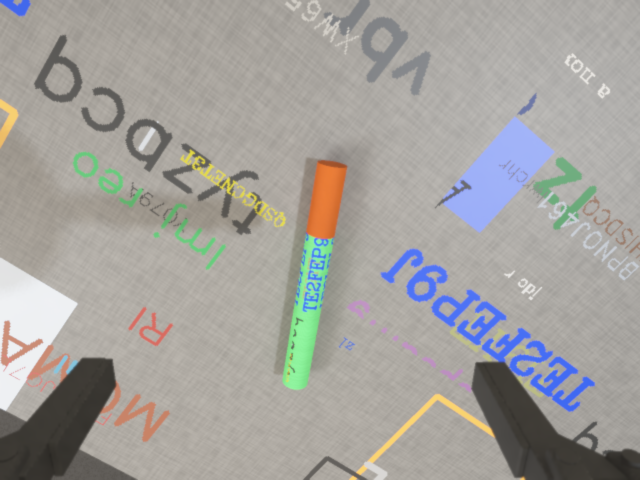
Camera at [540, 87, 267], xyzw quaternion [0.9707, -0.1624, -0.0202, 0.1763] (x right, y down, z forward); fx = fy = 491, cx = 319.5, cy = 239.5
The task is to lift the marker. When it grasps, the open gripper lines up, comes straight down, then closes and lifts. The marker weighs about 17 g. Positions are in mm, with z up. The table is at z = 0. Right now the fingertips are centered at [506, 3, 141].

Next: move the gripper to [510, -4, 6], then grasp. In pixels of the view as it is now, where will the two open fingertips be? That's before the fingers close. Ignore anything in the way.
[216, 236] and [408, 239]

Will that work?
Yes.
